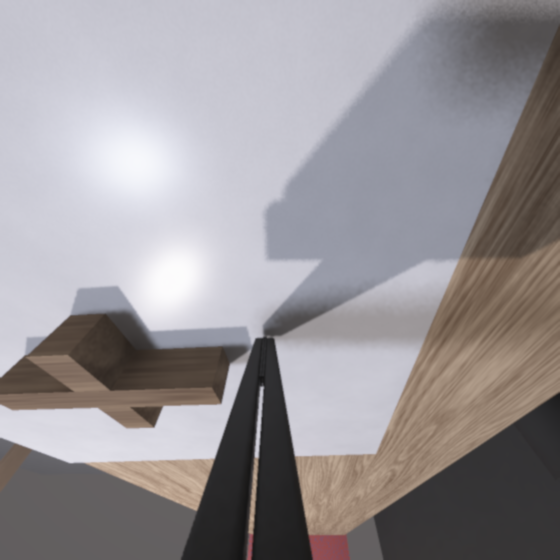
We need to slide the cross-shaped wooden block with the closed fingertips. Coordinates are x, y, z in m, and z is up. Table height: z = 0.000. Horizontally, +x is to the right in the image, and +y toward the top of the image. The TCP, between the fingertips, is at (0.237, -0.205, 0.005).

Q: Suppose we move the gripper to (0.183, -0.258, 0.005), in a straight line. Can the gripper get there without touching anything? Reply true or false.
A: false
